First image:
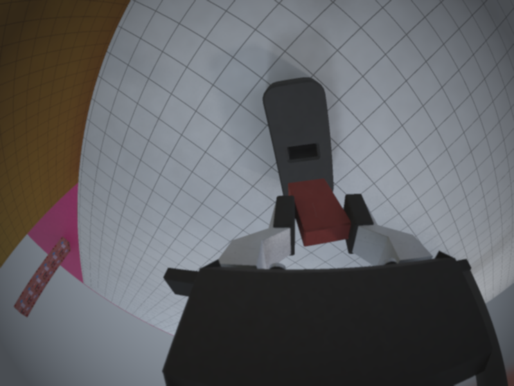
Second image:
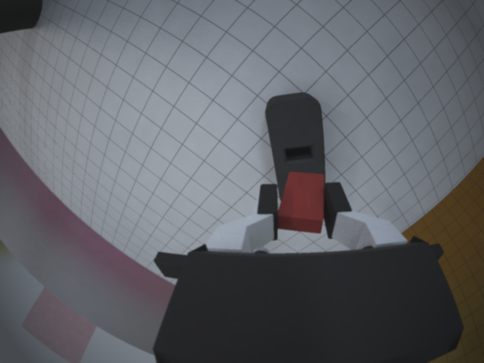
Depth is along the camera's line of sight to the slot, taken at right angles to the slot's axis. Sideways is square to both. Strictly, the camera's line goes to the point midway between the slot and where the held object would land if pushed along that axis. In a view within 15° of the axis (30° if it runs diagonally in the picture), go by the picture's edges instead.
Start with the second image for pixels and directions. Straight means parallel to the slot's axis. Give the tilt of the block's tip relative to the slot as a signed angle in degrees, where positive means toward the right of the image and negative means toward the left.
+11°
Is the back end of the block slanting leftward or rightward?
It slants leftward.
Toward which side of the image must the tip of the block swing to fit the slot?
Left
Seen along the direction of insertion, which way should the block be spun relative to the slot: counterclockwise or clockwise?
It should be spun counterclockwise.
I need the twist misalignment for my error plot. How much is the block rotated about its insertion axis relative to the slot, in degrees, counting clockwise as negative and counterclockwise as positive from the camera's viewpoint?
-6°
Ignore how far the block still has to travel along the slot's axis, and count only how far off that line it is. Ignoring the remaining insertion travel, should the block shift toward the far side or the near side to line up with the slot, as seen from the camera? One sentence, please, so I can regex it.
It should shift toward the far side.
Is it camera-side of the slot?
Yes.
